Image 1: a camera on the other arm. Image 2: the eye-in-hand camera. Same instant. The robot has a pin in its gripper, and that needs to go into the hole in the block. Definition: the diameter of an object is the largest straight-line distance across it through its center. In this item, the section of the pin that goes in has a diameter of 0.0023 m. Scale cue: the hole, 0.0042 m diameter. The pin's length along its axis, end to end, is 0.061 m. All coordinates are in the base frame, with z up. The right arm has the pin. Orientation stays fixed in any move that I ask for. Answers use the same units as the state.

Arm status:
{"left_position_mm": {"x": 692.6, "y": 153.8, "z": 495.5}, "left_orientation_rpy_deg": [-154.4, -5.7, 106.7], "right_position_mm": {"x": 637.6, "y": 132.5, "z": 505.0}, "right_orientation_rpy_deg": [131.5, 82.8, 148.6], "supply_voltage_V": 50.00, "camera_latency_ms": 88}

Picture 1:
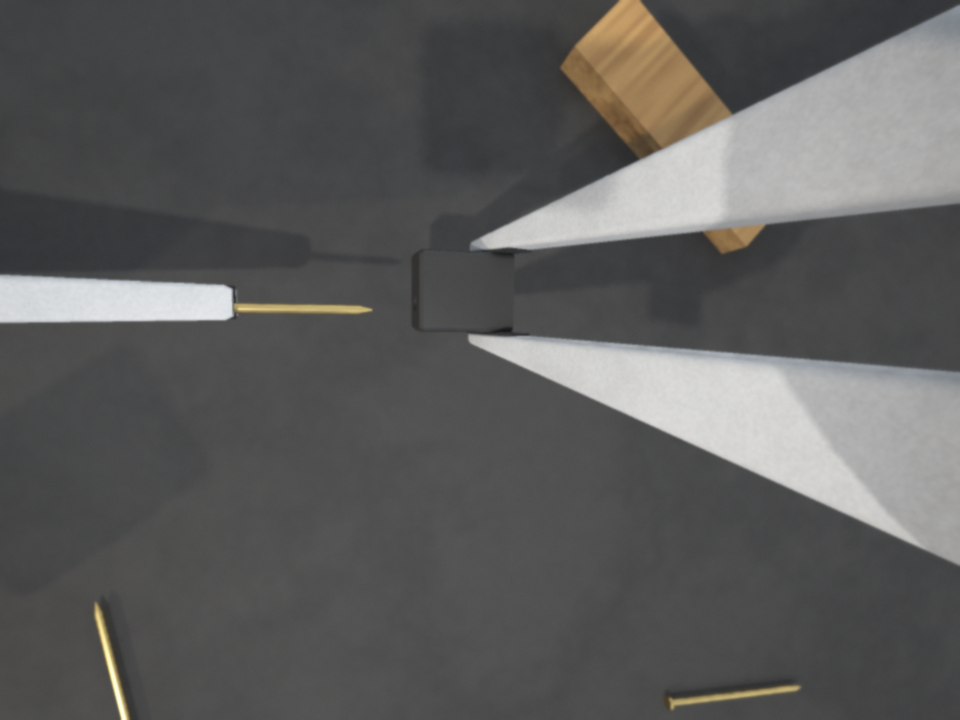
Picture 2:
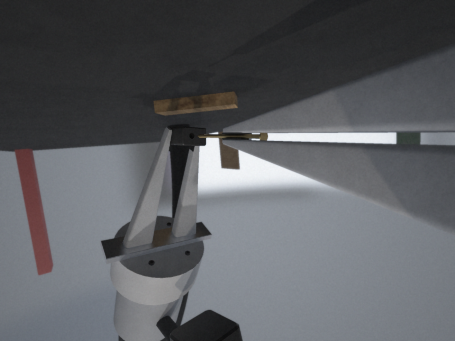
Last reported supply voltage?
50.00 V

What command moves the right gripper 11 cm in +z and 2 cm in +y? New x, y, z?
{"x": 637.6, "y": 152.5, "z": 615.0}
